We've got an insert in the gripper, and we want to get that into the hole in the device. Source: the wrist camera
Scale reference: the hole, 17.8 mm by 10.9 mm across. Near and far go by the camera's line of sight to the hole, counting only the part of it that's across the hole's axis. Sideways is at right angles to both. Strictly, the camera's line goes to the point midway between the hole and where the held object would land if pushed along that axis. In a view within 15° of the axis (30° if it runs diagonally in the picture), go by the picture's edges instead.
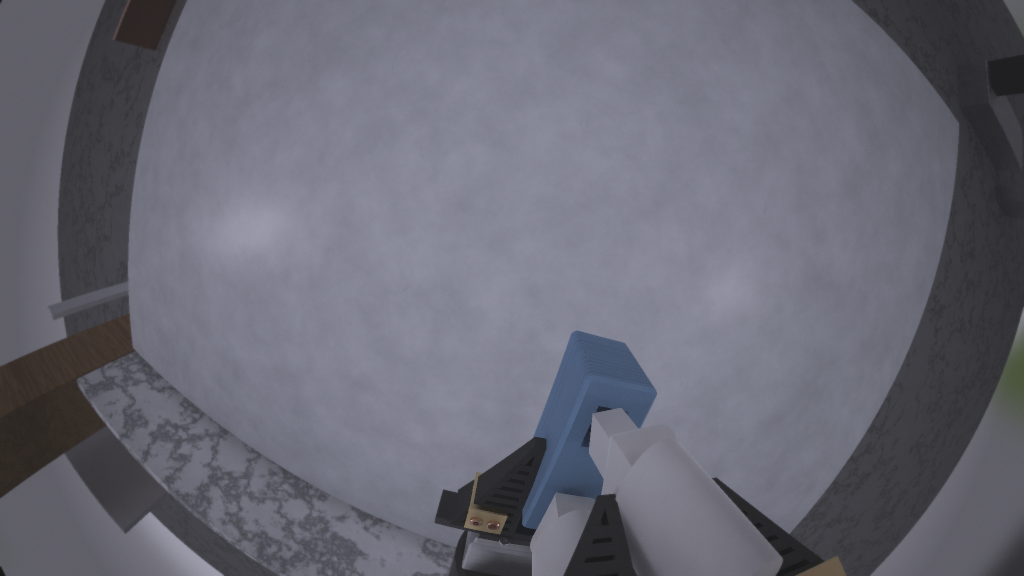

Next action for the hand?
Tilt the insert's back end 11° left and 7° toward the camera, pivoting on its leading end. Twist it 17° clockwise, as seen from its back end. Shift the insert 2.6 mm away from the camera. Then push it straight in.

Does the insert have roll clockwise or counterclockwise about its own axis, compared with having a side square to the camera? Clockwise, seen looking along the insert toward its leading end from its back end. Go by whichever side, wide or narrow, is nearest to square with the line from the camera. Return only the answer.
clockwise

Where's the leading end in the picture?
[604, 429]

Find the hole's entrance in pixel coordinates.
[604, 430]

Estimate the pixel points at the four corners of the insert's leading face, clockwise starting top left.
[592, 413], [619, 407], [614, 444], [588, 450]

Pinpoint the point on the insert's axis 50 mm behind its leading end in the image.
[679, 541]

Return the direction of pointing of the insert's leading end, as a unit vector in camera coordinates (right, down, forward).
[-0.19, -0.26, 0.95]

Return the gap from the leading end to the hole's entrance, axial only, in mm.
3.2 mm

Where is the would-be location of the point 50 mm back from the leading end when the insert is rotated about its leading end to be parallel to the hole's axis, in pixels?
[639, 546]

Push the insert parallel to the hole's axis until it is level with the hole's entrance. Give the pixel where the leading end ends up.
[602, 424]
